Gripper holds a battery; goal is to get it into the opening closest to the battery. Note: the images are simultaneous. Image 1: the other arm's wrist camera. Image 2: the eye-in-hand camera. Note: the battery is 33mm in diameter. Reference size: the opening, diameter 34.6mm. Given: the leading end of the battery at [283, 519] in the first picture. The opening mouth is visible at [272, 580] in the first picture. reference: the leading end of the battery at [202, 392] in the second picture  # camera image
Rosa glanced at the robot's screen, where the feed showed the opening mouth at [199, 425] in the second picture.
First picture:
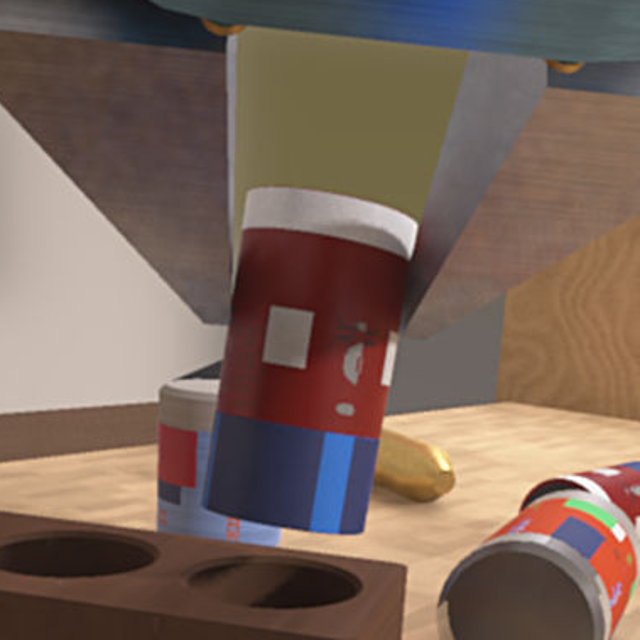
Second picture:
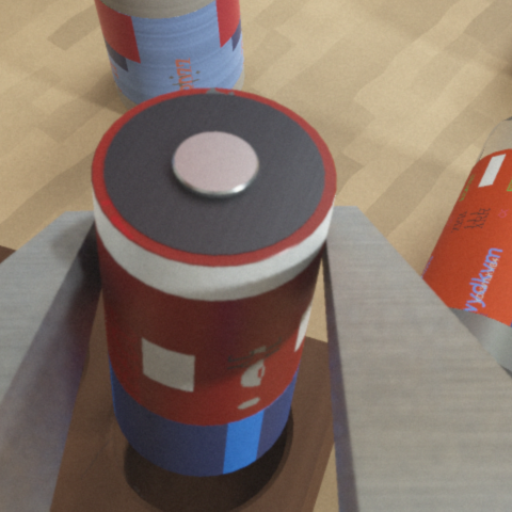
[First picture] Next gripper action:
Tilt the battery's upper end 6° left and 7° toward the camera, pivoting on its tip. Shift the battery 1.6 mm left and 1.9 mm toward the camera. Then slide it straight in.
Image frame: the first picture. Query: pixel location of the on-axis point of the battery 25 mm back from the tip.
[303, 395]
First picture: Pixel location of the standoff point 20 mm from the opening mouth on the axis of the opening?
[277, 483]
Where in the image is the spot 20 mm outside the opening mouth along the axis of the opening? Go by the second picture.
[189, 385]
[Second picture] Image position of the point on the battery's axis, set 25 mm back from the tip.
[206, 317]
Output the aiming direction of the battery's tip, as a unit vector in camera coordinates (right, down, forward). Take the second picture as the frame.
[-0.08, 0.65, 0.75]
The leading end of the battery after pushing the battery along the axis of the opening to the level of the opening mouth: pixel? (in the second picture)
[208, 416]
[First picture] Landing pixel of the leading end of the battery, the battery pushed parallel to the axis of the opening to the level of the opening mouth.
[280, 577]
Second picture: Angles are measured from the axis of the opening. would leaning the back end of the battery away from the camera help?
no
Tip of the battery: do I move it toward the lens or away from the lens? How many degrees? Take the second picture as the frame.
Away from the lens, 5°
